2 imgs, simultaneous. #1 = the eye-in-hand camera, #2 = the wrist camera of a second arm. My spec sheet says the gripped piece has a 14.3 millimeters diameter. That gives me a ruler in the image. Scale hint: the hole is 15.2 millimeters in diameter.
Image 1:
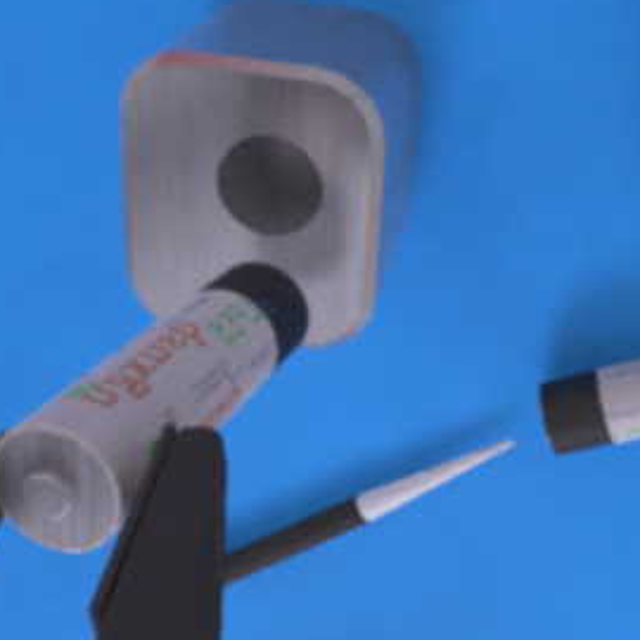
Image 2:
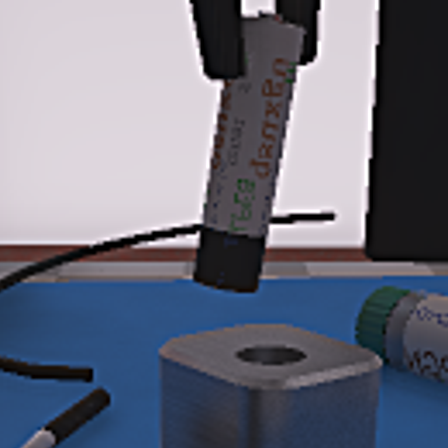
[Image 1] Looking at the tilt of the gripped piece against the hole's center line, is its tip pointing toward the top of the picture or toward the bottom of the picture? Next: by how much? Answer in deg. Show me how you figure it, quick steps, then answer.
Tip at (261, 309)
50 mm back along its center line: (52, 491)
If it were straight, that would be at (132, 529)
The difference has a component of 31.8 px toward the top of the picture
At about 8.6 px/mm, that's 31.8 / 8.6 = 3.7 mm
Its tail end leans asin(3.7 / 50) = 4° that way, so its tip points toward the bottom of the picture
Final answer: 4° down
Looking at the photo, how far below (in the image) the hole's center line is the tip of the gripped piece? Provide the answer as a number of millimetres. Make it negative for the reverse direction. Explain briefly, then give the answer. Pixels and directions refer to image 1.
Tip at (261, 309), hole at (269, 186)
Gap along the axis ≈ 12.3 mm
Pushed straight in, it lands at (282, 274)
Its miss has a component of 87.9 px toward the bottom of the picture
Scale that way ≈ 6.47 px/mm
Offset = 87.9 / 6.47 = 13.6 mm
Final answer: 13.6
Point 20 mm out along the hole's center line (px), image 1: (230, 239)
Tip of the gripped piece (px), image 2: (225, 286)
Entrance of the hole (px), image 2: (270, 355)
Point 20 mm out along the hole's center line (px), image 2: (273, 256)
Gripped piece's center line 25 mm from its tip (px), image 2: (246, 160)
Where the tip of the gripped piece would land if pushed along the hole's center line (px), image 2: (224, 343)
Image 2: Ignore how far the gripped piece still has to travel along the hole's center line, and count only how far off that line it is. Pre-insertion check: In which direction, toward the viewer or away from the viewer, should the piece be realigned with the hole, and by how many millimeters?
Toward the viewer, 9.1 mm
